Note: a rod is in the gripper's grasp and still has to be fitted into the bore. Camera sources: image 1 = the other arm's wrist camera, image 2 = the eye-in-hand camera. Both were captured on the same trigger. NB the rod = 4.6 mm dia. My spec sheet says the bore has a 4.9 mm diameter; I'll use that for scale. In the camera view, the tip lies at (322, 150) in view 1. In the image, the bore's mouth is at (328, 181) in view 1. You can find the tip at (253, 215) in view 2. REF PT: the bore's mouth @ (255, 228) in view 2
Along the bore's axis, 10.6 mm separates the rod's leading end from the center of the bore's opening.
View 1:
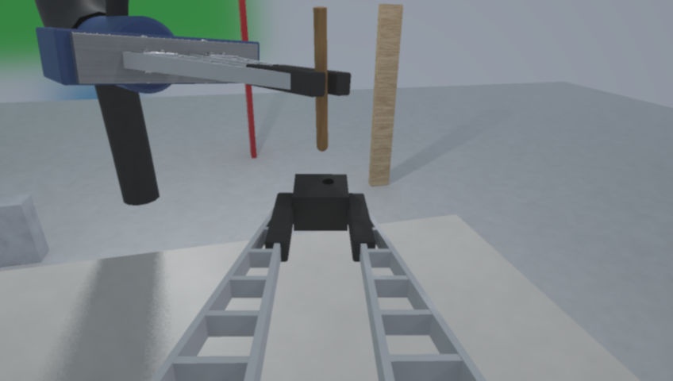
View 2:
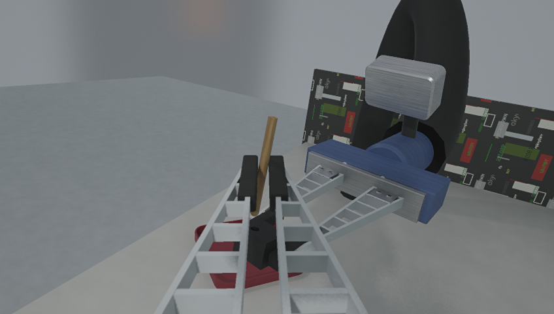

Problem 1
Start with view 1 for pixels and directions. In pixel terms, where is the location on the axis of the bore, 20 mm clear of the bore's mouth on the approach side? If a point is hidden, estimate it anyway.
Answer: (329, 135)
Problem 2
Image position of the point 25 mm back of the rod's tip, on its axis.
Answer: (321, 89)
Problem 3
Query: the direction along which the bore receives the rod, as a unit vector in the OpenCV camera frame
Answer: [-0.03, 0.85, 0.52]
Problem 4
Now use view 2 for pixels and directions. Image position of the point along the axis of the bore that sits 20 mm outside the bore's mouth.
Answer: (261, 195)
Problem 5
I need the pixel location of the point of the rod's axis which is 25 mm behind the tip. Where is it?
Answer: (262, 171)
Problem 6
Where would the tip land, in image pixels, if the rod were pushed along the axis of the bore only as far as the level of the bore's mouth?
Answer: (250, 233)
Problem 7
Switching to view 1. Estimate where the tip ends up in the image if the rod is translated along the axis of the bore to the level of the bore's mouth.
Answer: (322, 173)
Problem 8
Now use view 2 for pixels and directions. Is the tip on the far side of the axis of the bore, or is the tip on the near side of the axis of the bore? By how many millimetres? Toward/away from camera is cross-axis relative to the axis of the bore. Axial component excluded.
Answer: 6.4 mm to the near side
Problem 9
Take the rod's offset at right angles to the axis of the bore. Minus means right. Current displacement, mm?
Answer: 1.9 mm
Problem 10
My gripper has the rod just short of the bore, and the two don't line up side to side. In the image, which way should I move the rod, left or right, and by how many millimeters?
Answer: Right, 1.9 mm
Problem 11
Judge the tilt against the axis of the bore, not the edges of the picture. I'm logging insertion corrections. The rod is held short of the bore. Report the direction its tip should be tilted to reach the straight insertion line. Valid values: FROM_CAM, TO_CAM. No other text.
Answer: TO_CAM
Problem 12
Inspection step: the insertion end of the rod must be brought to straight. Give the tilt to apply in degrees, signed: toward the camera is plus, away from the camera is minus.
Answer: 2°
